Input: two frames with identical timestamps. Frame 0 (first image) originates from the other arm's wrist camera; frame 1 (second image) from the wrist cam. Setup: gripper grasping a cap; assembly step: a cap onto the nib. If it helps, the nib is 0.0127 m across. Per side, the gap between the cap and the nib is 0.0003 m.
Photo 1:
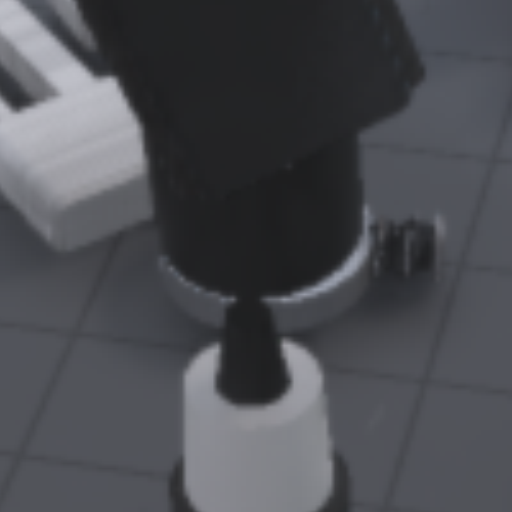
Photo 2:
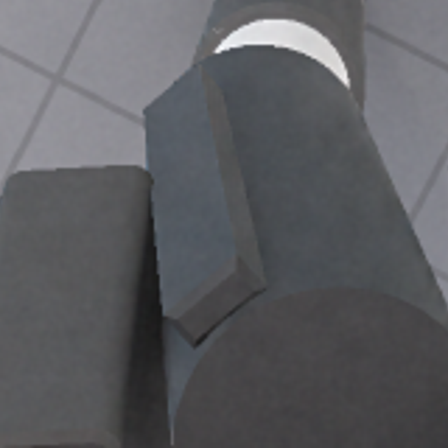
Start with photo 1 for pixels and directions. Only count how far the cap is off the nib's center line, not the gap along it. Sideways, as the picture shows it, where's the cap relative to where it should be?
Too far right
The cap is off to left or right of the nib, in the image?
Right
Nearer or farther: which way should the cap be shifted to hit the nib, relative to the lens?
Nearer
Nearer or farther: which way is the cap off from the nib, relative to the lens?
Farther
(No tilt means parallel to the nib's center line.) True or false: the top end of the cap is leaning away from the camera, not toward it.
False
